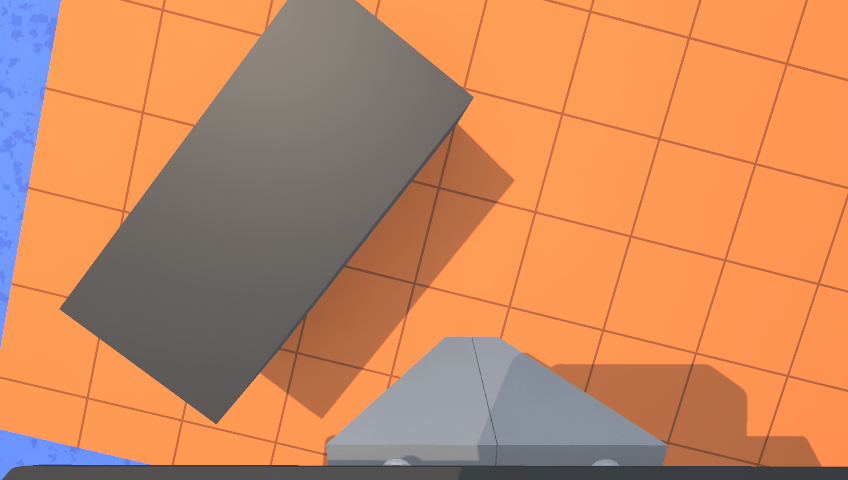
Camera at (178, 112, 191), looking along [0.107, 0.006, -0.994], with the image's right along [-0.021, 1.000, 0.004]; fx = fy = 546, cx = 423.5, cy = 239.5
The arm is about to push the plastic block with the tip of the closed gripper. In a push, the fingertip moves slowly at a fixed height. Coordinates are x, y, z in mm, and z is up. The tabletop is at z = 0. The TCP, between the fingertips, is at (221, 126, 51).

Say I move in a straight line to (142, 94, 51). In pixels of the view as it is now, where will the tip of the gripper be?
(353, 34)

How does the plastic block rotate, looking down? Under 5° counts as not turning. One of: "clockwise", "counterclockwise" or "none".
counterclockwise

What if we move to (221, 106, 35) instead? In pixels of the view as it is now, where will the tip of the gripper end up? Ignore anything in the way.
(397, 329)

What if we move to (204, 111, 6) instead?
(416, 257)

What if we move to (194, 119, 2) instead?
(440, 228)

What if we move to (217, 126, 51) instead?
(471, 332)

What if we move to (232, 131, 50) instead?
(489, 385)
